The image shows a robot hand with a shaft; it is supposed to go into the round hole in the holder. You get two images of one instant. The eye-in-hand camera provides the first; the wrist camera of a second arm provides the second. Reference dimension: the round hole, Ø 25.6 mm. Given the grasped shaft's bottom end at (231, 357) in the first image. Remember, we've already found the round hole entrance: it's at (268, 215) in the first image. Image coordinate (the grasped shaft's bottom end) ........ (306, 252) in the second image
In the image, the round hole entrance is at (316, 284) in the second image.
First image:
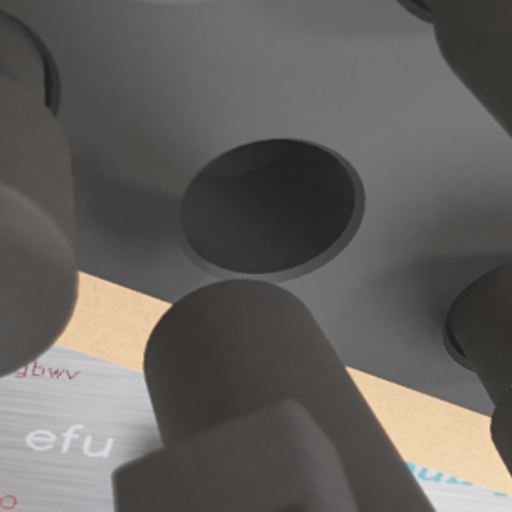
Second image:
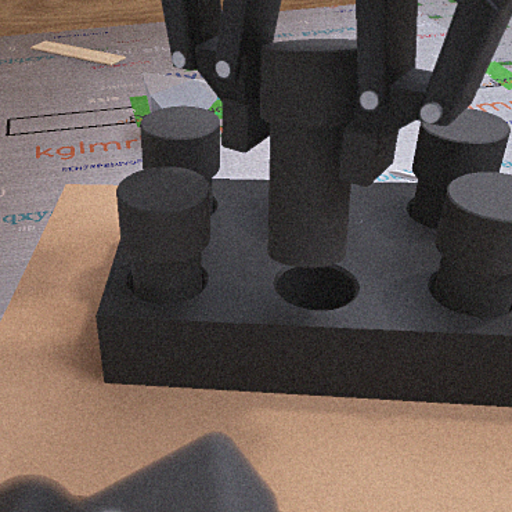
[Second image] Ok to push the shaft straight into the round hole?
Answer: Not yet. Tilt the shaft's back end 3 degrees right and 12 degrees to the near side, pivoting on its tip. Move the shaft 4 mm right and 10 mm to the far side. Then push it straight in.
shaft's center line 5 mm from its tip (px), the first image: (244, 385)
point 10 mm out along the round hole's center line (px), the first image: (288, 265)
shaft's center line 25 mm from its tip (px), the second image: (310, 171)
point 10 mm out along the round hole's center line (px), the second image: (318, 259)
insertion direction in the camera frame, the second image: [0.05, 0.79, 0.61]
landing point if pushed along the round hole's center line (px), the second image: (301, 302)
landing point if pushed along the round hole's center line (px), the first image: (203, 250)
